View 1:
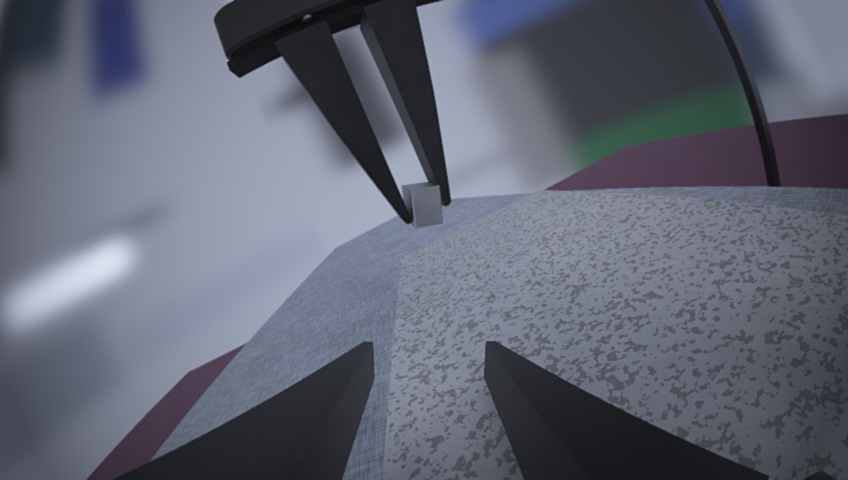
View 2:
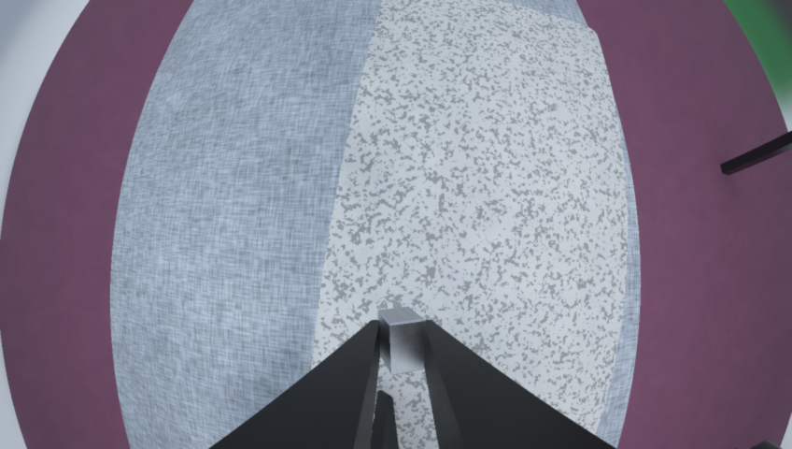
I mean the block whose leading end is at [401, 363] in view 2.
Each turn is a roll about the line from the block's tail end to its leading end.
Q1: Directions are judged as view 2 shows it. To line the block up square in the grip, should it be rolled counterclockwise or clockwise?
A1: clockwise

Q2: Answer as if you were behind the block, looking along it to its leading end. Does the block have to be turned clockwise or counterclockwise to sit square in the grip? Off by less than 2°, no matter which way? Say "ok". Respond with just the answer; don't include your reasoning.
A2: clockwise

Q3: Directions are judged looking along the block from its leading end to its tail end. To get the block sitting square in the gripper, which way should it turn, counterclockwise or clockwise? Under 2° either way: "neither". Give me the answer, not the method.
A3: counterclockwise

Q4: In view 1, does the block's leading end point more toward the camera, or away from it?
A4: toward

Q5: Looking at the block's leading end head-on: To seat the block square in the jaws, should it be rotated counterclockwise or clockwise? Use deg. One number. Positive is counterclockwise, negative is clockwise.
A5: 17
